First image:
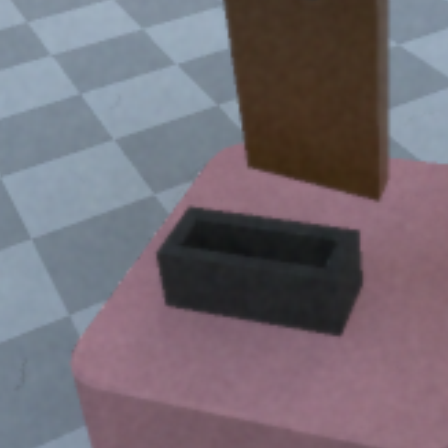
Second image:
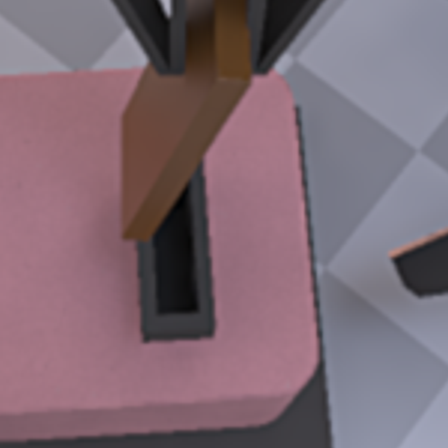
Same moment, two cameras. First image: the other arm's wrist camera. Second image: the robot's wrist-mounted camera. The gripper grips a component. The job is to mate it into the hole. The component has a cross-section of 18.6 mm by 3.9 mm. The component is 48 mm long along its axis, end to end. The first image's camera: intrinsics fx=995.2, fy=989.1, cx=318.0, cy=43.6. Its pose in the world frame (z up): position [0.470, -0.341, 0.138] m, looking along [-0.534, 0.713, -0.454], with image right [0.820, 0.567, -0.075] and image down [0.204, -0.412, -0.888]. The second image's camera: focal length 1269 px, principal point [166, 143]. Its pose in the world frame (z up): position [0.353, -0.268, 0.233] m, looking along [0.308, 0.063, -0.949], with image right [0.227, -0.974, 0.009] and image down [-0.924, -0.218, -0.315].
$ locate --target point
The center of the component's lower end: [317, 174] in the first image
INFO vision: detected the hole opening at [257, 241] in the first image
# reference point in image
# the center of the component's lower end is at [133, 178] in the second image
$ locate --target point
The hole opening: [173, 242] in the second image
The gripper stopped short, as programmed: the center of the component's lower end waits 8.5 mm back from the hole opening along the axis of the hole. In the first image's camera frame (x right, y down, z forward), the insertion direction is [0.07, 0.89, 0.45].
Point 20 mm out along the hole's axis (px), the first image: [241, 115]
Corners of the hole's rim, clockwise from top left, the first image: [197, 218], [337, 238], [324, 266], [179, 244]
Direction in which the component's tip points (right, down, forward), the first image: [0.05, 0.74, 0.67]
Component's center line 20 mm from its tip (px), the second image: [168, 117]
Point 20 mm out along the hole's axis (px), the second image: [175, 205]
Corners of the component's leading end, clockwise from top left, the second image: [120, 118], [146, 120], [147, 242], [119, 239]
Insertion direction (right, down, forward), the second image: [-0.01, 0.31, 0.95]
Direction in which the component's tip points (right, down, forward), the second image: [-0.24, 0.41, 0.88]
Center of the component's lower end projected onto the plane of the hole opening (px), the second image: [134, 195]
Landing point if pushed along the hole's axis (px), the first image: [322, 225]
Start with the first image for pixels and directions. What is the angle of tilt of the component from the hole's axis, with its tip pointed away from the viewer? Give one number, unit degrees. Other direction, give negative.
15
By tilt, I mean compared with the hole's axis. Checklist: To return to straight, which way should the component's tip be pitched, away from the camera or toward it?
The tip should be pitched 15° toward the camera.
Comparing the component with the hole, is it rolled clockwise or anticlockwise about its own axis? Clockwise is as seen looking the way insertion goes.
Clockwise
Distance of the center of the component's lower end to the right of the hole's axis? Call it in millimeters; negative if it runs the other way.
9
